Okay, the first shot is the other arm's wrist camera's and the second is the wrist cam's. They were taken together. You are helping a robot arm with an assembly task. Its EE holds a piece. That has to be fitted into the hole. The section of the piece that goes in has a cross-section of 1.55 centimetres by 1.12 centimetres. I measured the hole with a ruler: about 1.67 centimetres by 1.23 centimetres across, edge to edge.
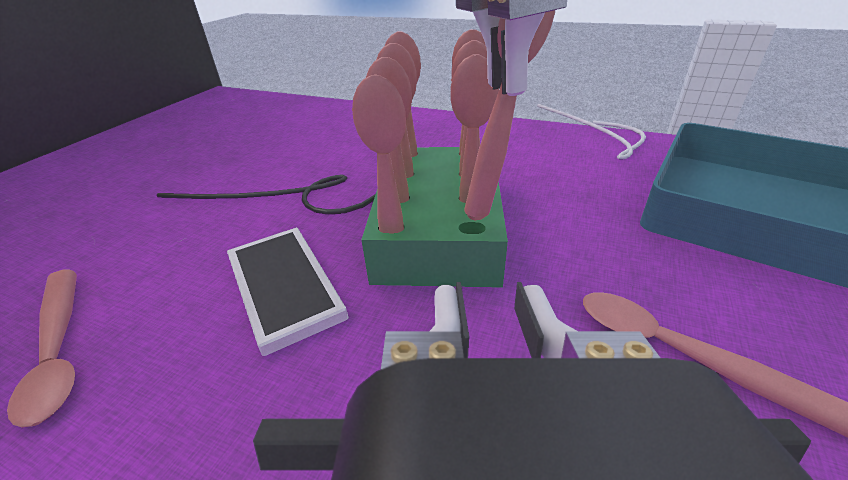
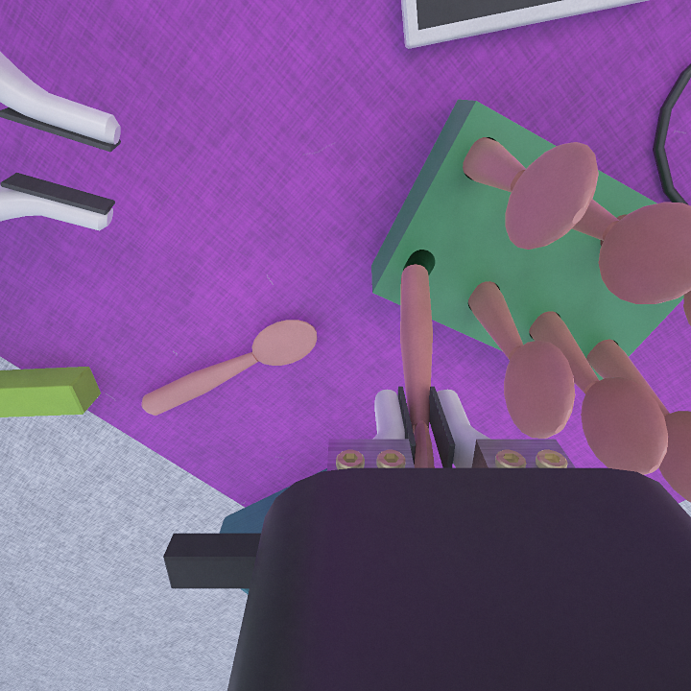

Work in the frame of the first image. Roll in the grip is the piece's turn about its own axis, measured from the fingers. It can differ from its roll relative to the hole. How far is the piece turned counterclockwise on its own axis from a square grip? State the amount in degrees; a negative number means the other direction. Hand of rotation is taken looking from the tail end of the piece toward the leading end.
1
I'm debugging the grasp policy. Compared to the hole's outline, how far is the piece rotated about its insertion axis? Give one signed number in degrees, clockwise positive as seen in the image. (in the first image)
-25°
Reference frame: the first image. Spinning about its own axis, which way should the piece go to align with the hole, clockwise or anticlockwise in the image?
It should go clockwise.
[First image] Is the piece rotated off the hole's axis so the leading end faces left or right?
left
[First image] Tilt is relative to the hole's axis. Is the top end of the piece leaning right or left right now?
Right
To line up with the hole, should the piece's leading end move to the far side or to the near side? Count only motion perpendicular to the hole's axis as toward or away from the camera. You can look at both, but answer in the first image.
far side
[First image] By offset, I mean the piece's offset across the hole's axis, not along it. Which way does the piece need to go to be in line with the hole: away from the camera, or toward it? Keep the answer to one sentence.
It needs to go away from the camera.
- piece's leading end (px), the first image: (475, 216)
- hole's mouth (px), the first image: (472, 227)
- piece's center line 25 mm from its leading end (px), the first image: (485, 180)
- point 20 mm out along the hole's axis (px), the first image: (473, 200)
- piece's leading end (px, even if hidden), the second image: (414, 275)
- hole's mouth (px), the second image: (418, 266)
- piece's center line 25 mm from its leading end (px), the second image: (415, 308)
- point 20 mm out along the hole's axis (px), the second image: (424, 283)
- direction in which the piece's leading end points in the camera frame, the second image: [0.10, -0.63, 0.77]
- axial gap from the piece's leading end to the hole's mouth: 10.1 mm
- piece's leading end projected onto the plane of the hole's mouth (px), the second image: (412, 267)
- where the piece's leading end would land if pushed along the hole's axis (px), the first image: (474, 230)
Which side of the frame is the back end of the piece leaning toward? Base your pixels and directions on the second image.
Left
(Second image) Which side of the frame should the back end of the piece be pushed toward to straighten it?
Right
